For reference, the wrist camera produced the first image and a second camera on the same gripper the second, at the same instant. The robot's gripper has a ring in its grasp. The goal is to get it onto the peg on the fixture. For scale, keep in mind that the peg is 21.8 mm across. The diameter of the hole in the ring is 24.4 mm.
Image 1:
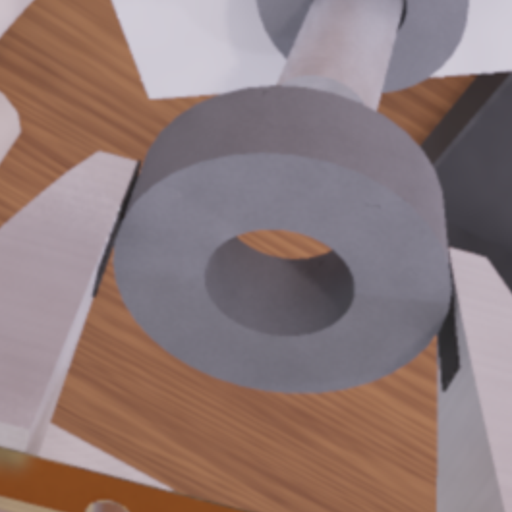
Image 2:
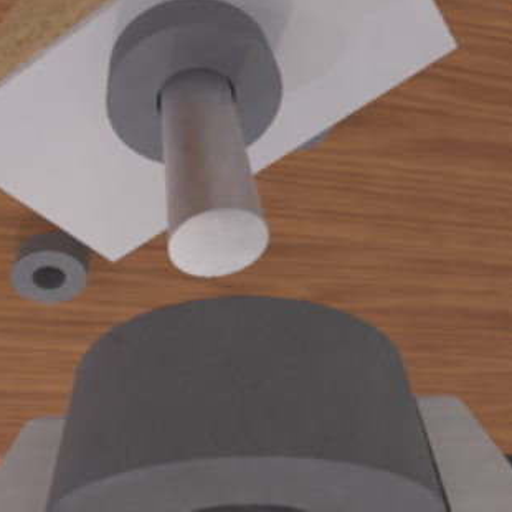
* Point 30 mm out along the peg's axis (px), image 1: (283, 220)

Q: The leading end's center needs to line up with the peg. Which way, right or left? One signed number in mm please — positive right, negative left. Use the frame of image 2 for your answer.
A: +0.2
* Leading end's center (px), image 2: (240, 385)
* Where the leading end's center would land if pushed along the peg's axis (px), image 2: (218, 244)

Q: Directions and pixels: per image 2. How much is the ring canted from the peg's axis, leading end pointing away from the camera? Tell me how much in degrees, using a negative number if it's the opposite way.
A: -2

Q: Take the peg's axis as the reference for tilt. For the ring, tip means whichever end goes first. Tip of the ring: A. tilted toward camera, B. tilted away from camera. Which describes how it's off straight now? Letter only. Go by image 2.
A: A
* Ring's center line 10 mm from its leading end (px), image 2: (242, 463)
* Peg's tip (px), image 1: (318, 120)
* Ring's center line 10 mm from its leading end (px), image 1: (283, 251)

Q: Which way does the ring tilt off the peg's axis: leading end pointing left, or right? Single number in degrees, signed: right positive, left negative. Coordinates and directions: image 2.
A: +8
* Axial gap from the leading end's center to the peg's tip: 26.9 mm

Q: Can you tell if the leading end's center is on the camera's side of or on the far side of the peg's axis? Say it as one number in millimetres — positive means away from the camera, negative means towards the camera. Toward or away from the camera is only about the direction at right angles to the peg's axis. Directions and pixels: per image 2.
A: 0.0
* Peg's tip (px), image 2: (219, 243)
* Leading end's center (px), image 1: (288, 209)
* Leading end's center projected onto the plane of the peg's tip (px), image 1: (319, 120)
